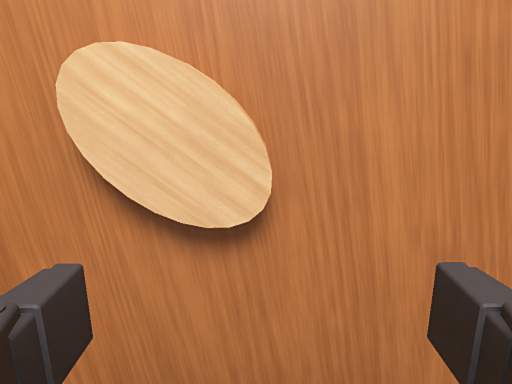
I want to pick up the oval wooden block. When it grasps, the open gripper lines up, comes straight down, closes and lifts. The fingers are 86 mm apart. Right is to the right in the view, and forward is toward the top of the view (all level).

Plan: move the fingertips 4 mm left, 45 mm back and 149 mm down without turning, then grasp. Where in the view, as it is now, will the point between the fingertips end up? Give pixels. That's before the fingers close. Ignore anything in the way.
(253, 240)

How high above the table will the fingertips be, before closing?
10 mm

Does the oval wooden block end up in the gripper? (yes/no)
no
